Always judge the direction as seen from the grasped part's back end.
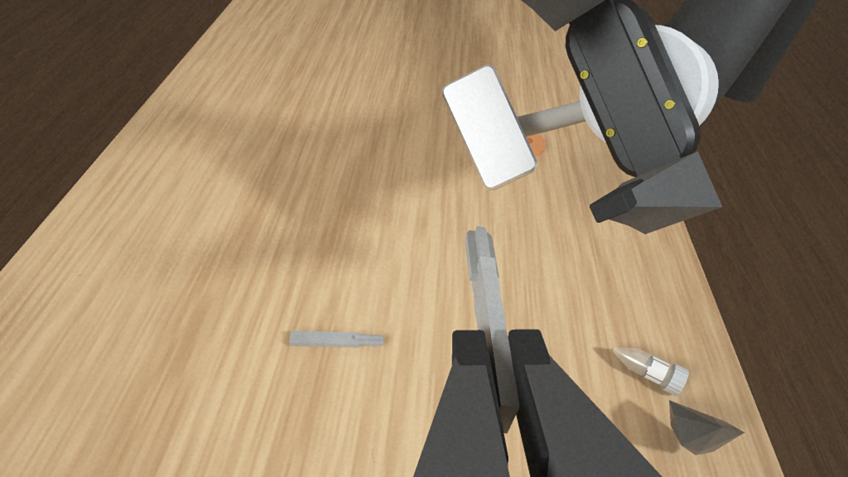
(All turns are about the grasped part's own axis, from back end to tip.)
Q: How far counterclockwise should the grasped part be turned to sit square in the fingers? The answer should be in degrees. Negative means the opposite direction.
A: 10
